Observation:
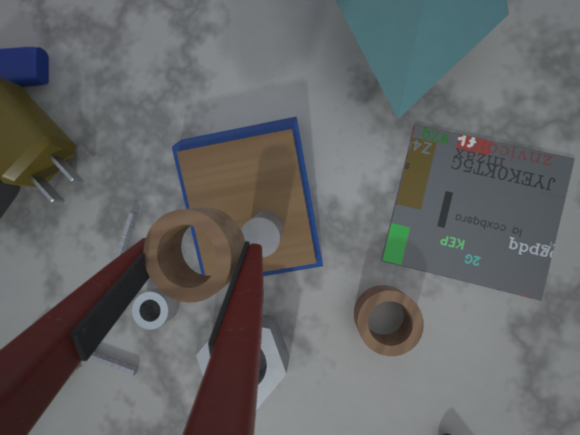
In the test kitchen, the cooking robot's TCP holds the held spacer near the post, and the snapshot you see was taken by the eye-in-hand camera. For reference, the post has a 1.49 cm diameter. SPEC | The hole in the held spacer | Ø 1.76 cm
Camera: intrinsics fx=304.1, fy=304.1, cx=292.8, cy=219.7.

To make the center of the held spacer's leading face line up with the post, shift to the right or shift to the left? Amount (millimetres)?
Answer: Right, 14.1 mm

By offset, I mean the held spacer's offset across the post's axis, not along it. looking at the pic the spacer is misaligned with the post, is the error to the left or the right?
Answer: to the left

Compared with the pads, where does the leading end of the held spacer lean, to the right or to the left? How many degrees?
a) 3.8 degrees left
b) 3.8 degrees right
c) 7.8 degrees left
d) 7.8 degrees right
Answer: d

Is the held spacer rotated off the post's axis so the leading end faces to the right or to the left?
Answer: Right

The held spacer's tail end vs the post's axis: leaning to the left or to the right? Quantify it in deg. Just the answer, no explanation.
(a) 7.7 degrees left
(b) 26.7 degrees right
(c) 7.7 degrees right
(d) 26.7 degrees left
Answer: a
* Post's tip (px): (259, 237)
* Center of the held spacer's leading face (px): (207, 248)
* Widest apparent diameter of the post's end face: 41 px
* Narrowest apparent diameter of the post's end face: 39 px
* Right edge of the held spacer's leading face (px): (246, 249)
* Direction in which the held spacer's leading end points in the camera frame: [0.17, -0.09, 0.98]
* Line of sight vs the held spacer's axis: 27.8 degrees
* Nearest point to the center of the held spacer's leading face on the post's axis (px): (251, 248)
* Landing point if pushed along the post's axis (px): (221, 237)
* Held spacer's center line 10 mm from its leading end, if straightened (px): (195, 256)
